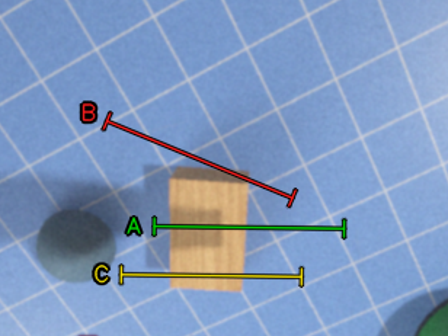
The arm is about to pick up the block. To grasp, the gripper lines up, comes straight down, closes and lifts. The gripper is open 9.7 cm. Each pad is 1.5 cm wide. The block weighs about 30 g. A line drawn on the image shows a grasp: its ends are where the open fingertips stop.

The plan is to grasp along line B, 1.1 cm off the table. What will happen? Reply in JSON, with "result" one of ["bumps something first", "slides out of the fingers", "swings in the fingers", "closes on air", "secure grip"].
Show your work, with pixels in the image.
Open fingertips: (106, 121) and (292, 198)
Way in: clear.
The fingers overlap it by 1.2 cm from their tips.
They meet a corner or a slope.
That's too steep for friction to hold.
Answer: {"result": "slides out of the fingers"}
